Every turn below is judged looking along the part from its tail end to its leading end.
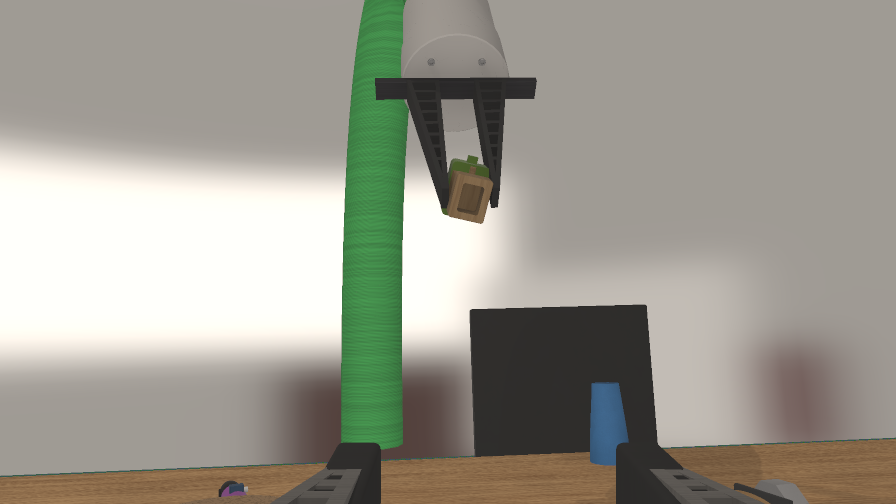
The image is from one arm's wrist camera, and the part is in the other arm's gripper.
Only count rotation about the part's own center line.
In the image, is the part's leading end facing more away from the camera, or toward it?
toward

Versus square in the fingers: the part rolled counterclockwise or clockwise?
counterclockwise
